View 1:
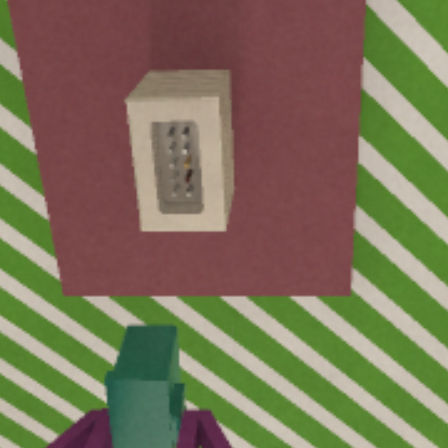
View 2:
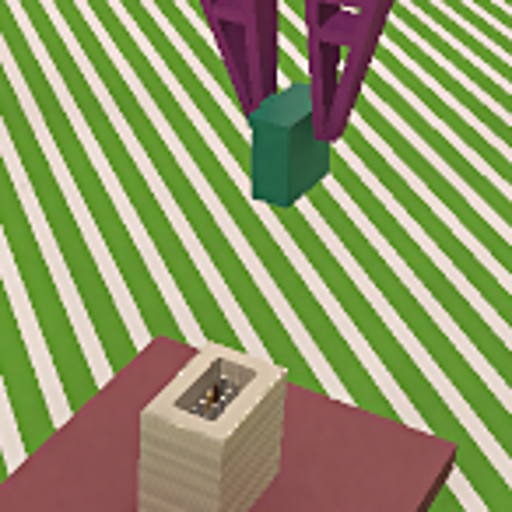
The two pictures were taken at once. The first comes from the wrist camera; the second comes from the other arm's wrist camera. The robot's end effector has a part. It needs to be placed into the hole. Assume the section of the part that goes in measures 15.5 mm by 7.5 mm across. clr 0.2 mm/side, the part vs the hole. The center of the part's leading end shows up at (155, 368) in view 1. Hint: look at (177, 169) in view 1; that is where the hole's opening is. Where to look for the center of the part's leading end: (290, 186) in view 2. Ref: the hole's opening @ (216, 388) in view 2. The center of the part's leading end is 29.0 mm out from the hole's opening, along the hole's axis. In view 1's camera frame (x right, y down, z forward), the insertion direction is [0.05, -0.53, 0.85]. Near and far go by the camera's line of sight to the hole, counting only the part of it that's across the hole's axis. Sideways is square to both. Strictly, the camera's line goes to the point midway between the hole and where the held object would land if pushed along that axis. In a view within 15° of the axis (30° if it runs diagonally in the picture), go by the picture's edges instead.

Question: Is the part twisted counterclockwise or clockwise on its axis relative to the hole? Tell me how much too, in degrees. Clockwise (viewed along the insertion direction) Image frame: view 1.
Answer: 1.9° clockwise
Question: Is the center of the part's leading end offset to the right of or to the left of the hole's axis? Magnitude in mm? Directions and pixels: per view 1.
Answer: 7 mm right
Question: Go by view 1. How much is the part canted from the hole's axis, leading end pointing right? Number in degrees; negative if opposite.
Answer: -2.3
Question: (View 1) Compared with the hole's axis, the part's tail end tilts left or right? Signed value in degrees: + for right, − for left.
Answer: 2.3
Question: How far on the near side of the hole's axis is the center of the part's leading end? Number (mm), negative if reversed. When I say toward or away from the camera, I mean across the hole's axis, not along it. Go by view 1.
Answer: -20
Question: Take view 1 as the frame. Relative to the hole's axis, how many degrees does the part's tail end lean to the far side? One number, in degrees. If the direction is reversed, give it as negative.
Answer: -1.0
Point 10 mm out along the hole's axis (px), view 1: (168, 189)
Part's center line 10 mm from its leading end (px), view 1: (146, 408)
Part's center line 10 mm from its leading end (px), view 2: (292, 133)
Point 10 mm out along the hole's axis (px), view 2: (219, 338)
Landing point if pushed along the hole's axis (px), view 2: (278, 328)
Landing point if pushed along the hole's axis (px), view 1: (181, 281)
